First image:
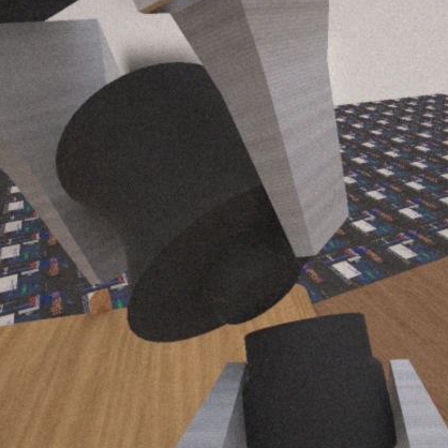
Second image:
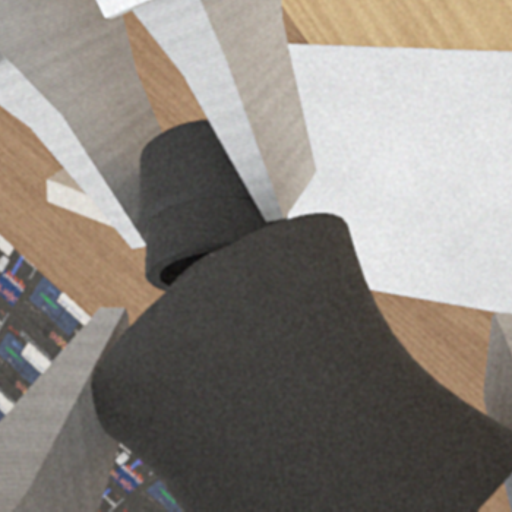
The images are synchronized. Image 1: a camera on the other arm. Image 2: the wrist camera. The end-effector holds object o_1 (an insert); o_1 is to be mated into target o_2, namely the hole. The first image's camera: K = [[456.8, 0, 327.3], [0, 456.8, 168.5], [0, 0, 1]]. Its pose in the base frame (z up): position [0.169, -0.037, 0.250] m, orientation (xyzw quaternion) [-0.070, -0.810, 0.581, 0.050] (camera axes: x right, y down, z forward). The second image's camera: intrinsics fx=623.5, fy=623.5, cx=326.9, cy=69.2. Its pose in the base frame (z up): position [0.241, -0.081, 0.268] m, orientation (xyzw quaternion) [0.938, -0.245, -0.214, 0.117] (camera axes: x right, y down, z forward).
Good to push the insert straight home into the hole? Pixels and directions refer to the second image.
No. Tilt the insert's rear end 28° to the left and 8° further from the camera, pivoting on its tip. Move the insert 1 mm to the right and 12 mm further from the camera. Then push it straight in.
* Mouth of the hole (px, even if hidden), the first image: (304, 324)
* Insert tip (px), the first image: (263, 293)
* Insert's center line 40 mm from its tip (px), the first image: (170, 158)
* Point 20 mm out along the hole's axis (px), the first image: (290, 230)
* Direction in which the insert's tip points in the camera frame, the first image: [0.60, 0.64, -0.48]
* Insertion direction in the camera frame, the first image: [0.18, 0.90, -0.39]
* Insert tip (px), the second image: (208, 283)
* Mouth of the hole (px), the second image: (216, 272)
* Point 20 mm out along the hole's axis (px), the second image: (221, 398)
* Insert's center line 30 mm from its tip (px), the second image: (326, 464)
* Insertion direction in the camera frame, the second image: [-0.14, -0.79, 0.60]
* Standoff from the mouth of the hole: 6 mm
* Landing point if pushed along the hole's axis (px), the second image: (207, 246)
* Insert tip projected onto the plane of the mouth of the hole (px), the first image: (267, 326)

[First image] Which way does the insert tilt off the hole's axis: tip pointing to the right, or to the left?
Right

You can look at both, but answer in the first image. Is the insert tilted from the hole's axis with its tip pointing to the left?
No

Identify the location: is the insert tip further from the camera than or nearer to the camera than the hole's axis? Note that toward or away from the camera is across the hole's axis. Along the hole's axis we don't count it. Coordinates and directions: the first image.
Nearer

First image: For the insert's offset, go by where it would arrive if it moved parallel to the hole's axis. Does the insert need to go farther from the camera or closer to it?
Farther from the camera, by 10 mm.

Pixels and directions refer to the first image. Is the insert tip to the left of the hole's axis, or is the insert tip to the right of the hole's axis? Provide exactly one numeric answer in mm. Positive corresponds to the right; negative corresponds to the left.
-7

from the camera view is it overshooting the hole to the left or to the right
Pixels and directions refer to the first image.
to the left
